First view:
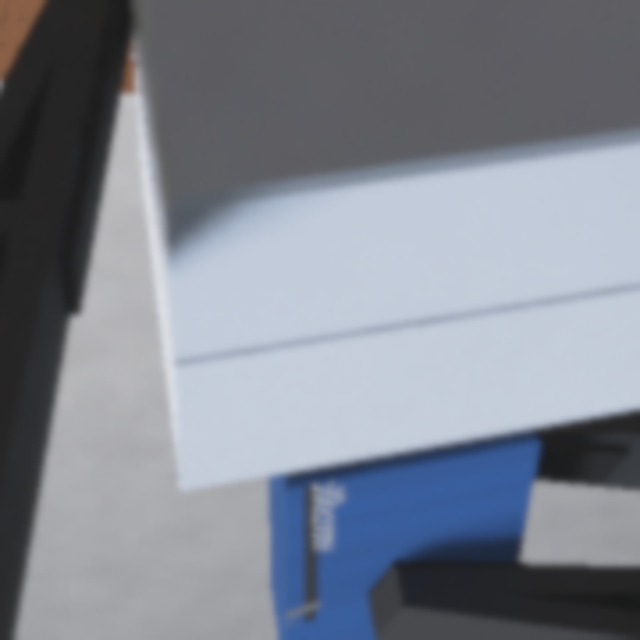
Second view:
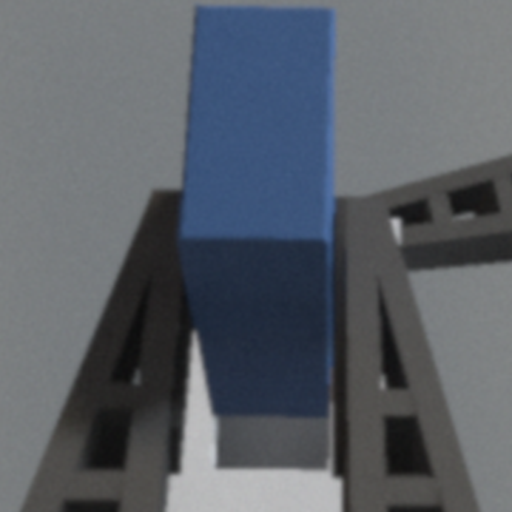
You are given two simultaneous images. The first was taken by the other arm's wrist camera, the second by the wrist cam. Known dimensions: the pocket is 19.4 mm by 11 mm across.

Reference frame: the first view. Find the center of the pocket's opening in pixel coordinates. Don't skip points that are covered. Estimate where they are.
(404, 286)

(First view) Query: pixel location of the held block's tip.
(402, 401)

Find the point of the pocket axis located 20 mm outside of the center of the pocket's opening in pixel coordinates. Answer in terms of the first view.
(393, 439)

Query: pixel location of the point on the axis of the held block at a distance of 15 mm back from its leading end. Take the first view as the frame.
(395, 497)

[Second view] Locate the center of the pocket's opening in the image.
(273, 369)

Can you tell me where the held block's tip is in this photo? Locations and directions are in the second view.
(275, 316)

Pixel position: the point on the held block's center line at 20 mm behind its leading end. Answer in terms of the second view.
(267, 225)

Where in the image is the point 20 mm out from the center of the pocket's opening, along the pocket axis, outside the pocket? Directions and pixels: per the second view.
(275, 290)

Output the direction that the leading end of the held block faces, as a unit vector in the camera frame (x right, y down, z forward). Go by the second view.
[-0.07, 0.49, 0.87]

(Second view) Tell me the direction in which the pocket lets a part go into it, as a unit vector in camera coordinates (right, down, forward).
[-0.11, 0.50, 0.86]

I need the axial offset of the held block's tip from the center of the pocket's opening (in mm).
15 mm

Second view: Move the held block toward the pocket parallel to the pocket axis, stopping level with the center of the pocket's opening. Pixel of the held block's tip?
(273, 374)

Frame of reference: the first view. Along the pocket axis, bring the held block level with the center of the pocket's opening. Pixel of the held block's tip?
(411, 285)

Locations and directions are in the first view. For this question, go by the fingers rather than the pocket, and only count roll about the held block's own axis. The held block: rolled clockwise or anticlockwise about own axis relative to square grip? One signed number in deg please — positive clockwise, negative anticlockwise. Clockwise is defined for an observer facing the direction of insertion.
0

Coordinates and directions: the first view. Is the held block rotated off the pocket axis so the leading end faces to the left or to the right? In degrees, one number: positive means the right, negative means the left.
0

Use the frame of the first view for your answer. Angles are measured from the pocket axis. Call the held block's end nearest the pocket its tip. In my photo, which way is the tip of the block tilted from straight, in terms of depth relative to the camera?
Toward the camera

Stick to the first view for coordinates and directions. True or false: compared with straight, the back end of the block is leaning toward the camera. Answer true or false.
false

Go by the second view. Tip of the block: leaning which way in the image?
Right
